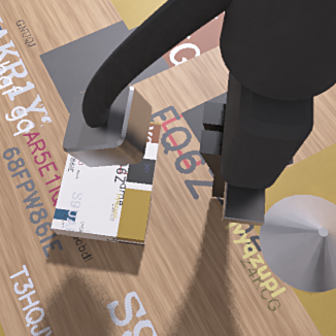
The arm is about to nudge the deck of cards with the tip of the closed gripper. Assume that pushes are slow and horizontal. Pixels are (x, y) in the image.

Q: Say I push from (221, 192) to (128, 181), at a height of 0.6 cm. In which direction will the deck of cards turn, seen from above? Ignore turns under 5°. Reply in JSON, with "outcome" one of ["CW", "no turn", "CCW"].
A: {"outcome": "no turn"}
